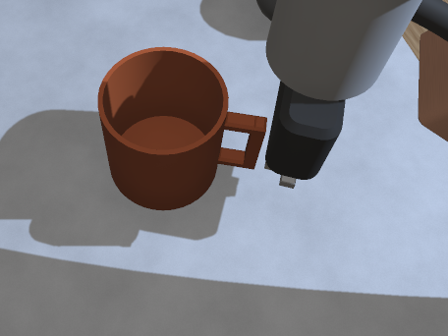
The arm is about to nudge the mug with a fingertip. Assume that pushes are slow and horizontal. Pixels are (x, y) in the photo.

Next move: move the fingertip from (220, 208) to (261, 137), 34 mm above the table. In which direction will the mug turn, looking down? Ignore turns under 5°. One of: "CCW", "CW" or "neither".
CCW
